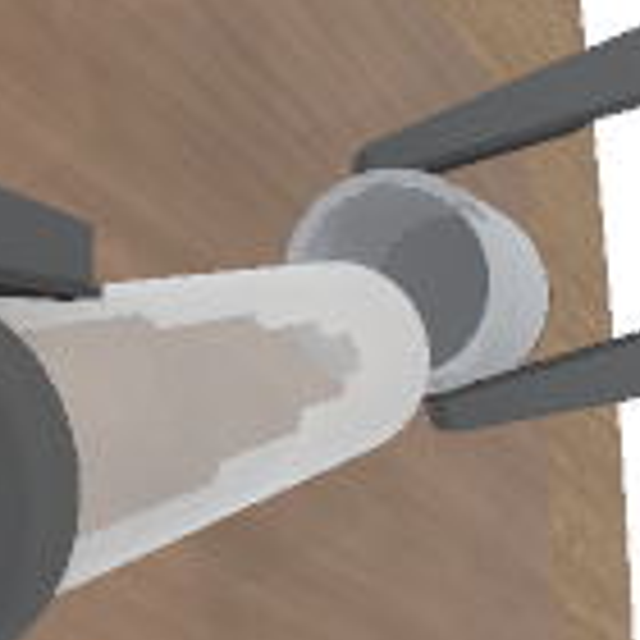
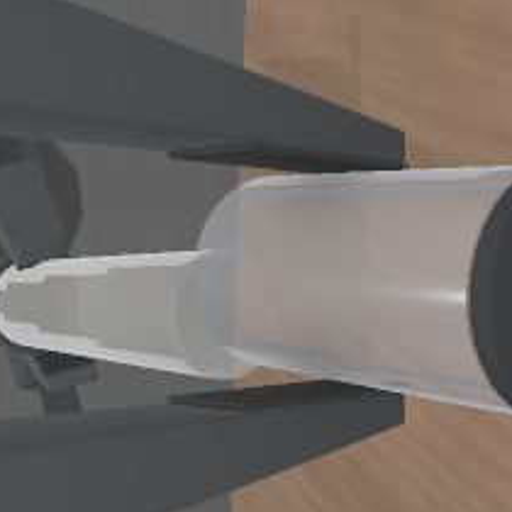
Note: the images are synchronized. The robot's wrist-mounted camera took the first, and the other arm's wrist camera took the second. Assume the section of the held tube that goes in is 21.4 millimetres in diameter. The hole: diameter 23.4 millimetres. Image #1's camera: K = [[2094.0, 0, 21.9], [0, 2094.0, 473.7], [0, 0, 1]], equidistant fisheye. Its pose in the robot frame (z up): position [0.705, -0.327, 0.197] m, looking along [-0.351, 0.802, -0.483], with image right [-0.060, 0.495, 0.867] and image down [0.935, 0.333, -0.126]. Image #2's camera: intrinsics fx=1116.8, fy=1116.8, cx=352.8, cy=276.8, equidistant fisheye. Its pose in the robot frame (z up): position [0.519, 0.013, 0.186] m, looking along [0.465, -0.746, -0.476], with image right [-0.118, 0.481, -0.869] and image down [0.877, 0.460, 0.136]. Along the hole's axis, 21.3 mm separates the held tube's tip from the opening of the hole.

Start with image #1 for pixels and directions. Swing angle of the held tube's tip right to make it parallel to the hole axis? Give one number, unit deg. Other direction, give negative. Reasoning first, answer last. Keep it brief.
Tip at (337, 357)
50 mm back along its center line: (195, 396)
If it were straight, that would be at (227, 356)
The difference has a component of 32.8 px left
At about 10.98 px/mm, that's 32.8 / 10.98 = 3.0 mm
Its rear end leans asin(3.0 / 50) = 3° that way, so its tip points right
Final answer: -3

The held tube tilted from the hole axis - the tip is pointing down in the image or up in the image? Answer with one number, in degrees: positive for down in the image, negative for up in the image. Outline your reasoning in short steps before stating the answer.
Tip at (337, 357)
50 mm back along its center line: (195, 396)
If it were straight, that would be at (227, 356)
The difference has a component of 40.6 px down in the image
At about 11.36 px/mm, that's 40.6 / 11.36 = 3.6 mm
Its rear end leans asin(3.6 / 50) = 4° that way, so its tip points up in the image
Final answer: -4

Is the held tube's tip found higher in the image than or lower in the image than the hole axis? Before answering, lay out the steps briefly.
Tip at (337, 357), hole at (393, 282)
Gap along the axis ≈ 21.3 mm
Pushed straight in, it lands at (371, 358)
Its miss has a component of 76.2 px down in the image
Scale that way ≈ 8.29 px/mm
Offset = 76.2 / 8.29 = 9.2 mm
Final answer: lower
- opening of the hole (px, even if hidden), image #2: (276, 271)
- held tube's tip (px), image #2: (228, 314)
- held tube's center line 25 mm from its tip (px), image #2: (166, 311)
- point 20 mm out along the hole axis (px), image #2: (205, 265)
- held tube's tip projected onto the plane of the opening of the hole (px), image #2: (304, 325)

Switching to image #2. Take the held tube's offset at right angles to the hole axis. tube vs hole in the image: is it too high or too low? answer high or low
low
